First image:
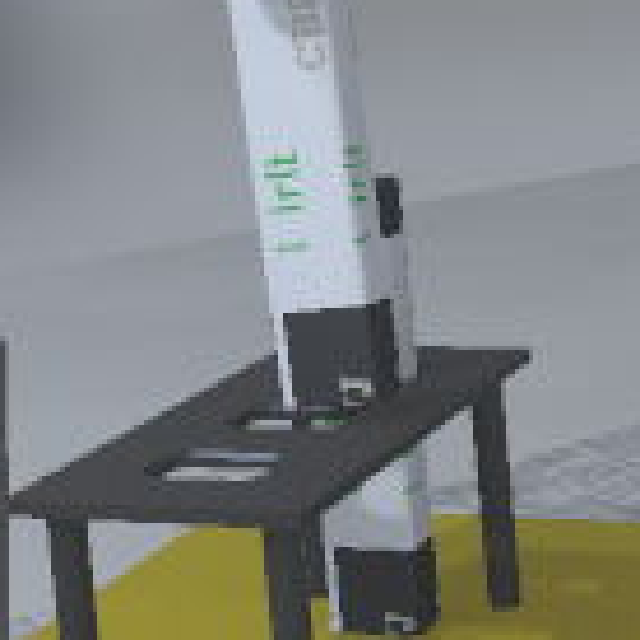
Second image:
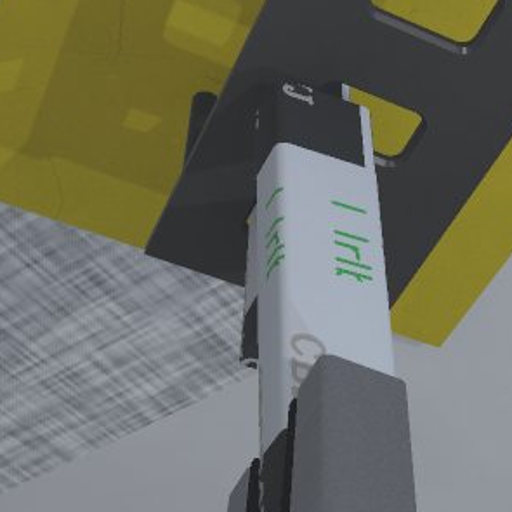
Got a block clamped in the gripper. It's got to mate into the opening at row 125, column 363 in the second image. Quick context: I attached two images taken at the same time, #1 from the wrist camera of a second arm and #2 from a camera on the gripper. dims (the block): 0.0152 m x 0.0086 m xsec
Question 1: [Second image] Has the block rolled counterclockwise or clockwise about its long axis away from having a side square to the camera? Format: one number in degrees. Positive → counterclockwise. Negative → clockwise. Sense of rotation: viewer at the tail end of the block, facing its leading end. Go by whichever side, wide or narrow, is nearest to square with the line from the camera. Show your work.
Across its leading end, its midline runs from x=264, y=97 to x=360, y=129
Square to the camera, that would run from x=260, y=116 to x=366, y=111
So it's rolled about 27° clockwise
Final answer: -27
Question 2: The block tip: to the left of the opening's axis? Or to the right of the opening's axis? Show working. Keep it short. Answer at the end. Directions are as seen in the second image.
Leading end at x=313, y=114, opening at x=363, y=125
Gap along the axis ≈ 2.4 mm
Pushed straight in, it lands at x=313, y=103
Its miss has a component of 49.5 px left
Scale that way ≈ 6.84 px/mm
Offset = 49.5 / 6.84 = 7.2 mm
Final answer: left
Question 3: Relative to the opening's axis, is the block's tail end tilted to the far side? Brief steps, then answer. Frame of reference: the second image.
If it were straight, the block would be seen about 36° from end-on
It's seen about 42° from end-on
Its tail end leans 42 - 36 = 6° to the far side, so its leading end points to the near side
Final answer: yes
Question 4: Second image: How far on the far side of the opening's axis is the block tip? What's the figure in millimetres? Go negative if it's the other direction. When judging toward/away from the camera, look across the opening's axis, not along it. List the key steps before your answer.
The second image: leading end at x=313, y=114, opening at x=363, y=125
The first image: leading end at x=343, y=399, opening at x=293, y=415
Let g be the gap along the axis, d the offset away from the second image's camera, and s the offset to the right in the second image
s ≈ -7.2 mm
In the second image it looks -1.7 mm out along the axis: 0.6 g + 0.8 d + 0.03 s = -1.7
In the first image it looks 1.3 mm out along the axis: 0.97 g + 0.25 d + 0.01 s = 1.3
Solving: g = 2.3 mm, d = -3.6 mm
Final answer: -3.6
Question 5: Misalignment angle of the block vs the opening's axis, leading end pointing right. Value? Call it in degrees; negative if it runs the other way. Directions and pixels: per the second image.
-3
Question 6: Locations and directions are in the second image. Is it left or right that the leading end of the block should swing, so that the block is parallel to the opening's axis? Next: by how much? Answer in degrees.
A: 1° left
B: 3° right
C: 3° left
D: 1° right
B
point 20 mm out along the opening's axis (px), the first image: x=279, y=271
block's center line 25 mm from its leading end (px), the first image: x=318, y=215
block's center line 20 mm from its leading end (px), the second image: x=318, y=215
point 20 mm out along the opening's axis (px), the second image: x=365, y=213
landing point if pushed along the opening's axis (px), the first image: x=345, y=417
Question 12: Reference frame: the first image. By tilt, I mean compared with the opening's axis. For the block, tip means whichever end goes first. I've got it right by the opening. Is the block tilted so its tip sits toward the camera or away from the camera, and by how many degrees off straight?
Tip toward the camera, 6°
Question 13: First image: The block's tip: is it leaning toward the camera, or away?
toward
